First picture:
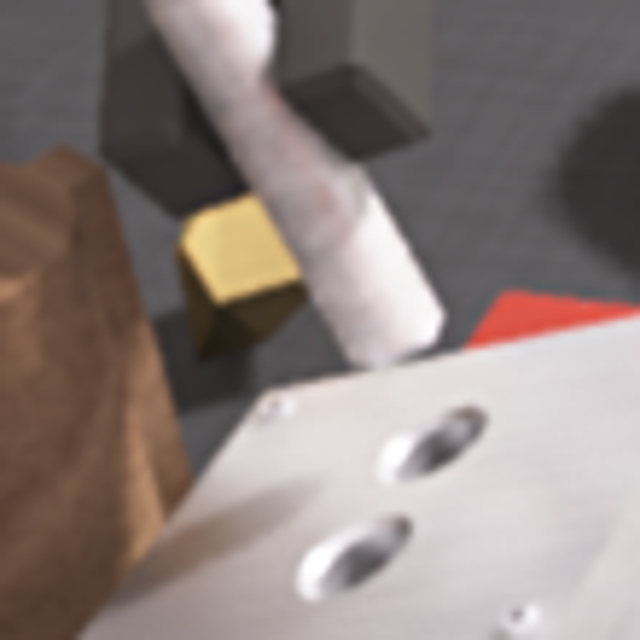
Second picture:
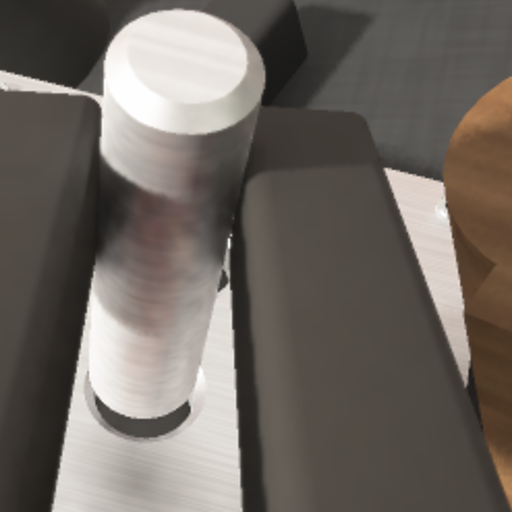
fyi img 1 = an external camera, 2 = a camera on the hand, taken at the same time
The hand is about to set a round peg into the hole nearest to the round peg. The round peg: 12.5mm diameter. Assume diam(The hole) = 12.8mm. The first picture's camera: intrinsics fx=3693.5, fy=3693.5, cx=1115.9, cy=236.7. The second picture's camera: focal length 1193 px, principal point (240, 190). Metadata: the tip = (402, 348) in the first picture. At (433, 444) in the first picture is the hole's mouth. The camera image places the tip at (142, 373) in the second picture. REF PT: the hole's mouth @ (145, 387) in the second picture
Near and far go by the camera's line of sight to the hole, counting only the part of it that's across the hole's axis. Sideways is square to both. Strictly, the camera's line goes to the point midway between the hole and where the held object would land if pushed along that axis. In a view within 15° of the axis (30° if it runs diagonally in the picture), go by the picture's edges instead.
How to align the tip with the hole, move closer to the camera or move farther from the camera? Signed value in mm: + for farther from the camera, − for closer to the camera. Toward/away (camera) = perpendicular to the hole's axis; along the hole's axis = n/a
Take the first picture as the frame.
-4.0
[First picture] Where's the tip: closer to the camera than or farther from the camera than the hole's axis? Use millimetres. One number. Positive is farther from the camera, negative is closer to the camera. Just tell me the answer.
4.0
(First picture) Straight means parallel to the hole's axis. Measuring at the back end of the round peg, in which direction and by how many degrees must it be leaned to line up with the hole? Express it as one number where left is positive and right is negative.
+2°
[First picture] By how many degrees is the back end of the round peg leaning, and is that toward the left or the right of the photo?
2°, toward the right.
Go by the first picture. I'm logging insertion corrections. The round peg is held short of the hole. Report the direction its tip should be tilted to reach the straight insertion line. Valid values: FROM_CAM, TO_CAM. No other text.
FROM_CAM
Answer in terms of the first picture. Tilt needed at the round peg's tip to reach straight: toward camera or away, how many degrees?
Away, 5°
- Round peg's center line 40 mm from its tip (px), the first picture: (245, 72)
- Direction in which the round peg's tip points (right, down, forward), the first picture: [0.40, 0.84, 0.36]
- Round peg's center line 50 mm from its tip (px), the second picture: (180, 107)
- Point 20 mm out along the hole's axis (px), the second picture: (154, 296)
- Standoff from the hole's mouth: 11.5 mm
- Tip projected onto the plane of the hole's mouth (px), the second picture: (137, 422)
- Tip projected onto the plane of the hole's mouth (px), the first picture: (447, 420)
